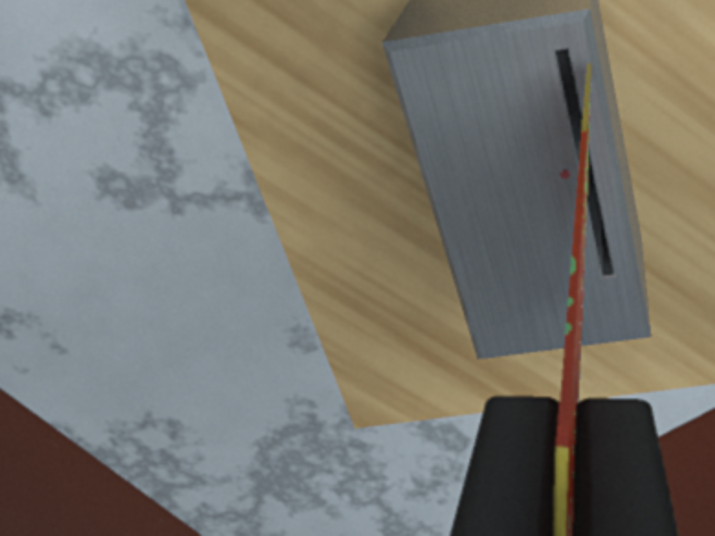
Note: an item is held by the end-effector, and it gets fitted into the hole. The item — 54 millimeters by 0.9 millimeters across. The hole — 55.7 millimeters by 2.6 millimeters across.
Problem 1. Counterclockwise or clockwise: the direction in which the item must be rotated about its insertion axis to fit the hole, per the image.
counterclockwise
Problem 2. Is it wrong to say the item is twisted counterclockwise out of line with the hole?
Yes
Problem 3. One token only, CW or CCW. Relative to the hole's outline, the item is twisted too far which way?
CW
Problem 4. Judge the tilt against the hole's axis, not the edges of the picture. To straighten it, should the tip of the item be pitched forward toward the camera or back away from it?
The tip should be pitched forward toward the camera.
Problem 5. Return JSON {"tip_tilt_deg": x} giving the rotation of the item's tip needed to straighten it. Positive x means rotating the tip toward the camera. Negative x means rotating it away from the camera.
{"tip_tilt_deg": 7}
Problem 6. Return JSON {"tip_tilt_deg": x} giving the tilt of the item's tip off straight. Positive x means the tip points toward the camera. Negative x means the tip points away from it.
{"tip_tilt_deg": -7}
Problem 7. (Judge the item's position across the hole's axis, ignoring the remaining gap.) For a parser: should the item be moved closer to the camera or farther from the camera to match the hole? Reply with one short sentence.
It should be moved closer to the camera.
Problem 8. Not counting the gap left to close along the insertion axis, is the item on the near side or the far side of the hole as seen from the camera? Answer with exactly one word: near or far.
far
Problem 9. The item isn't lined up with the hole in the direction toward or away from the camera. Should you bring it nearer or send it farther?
Nearer
